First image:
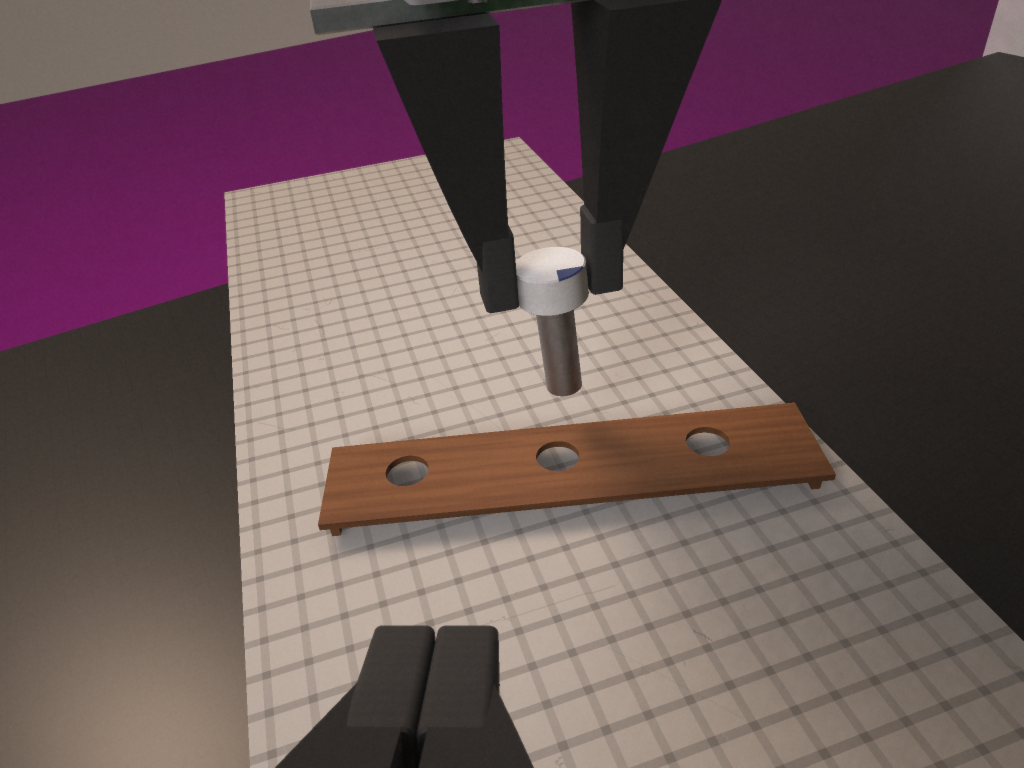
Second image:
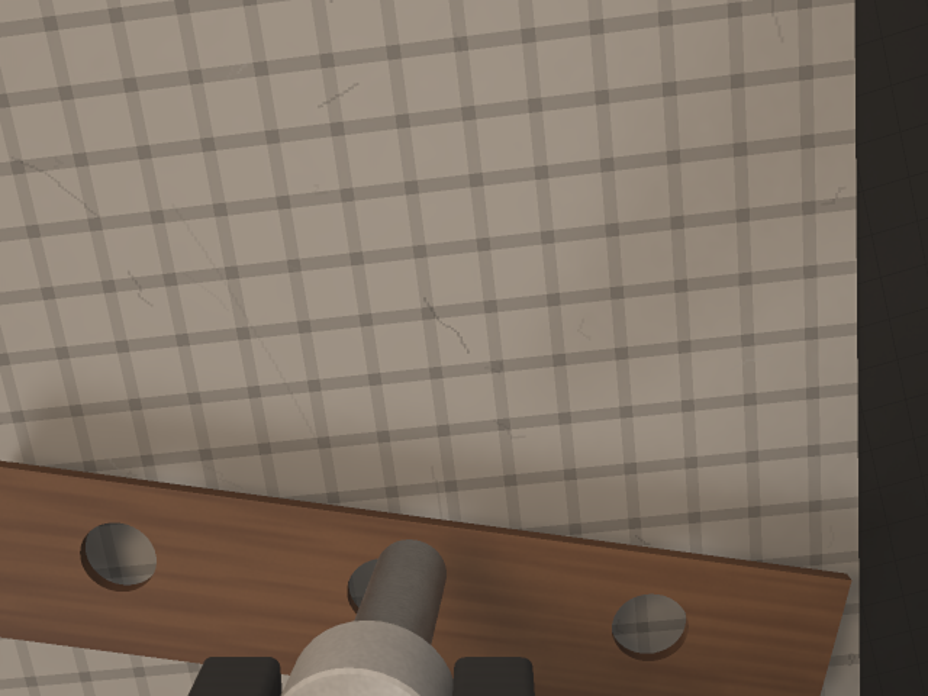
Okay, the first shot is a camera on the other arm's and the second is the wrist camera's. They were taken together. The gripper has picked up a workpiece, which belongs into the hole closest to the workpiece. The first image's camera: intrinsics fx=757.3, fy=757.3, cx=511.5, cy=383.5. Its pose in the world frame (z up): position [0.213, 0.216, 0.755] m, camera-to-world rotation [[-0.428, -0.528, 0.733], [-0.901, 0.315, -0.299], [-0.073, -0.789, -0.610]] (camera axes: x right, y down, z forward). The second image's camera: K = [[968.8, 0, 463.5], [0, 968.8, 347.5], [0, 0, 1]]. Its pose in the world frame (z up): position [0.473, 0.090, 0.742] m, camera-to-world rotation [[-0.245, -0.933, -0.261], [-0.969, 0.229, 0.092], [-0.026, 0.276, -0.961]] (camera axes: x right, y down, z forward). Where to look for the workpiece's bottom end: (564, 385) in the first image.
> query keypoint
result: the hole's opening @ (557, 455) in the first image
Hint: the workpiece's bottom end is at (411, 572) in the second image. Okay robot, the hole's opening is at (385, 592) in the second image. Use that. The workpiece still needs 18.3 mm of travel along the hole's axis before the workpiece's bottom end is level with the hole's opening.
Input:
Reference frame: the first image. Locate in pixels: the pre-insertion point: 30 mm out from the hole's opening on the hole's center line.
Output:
(554, 387)
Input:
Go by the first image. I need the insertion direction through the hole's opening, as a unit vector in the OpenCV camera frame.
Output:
[0.07, 0.79, 0.61]
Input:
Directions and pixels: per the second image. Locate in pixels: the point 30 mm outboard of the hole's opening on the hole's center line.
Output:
(365, 688)
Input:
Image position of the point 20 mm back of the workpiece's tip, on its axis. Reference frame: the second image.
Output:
(392, 634)
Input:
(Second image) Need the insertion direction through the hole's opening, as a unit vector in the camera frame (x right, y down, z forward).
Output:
[0.03, -0.28, 0.96]
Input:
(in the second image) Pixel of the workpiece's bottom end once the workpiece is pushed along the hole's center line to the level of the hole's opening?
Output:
(418, 524)
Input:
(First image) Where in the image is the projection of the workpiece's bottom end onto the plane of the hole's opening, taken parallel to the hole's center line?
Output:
(565, 425)
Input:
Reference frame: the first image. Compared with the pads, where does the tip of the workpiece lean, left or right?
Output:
Right
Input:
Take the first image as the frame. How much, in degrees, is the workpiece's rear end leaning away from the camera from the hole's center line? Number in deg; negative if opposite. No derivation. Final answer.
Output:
0.9
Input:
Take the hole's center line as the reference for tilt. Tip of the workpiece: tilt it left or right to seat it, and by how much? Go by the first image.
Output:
Left by 4.1°
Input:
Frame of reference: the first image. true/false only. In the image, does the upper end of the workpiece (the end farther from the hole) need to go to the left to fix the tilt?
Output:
false
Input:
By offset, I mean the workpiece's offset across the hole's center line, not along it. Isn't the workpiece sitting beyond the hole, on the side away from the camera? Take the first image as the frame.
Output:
Yes
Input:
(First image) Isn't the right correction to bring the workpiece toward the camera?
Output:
Yes
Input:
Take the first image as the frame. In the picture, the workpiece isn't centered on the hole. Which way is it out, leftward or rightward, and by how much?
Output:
Rightward, 3.4 mm
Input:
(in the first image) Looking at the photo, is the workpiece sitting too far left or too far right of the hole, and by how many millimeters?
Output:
Too far right, 3.4 mm
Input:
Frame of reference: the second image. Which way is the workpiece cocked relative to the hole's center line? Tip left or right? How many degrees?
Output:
4.0° right
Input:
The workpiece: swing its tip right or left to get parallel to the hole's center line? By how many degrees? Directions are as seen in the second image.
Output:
4.0° left
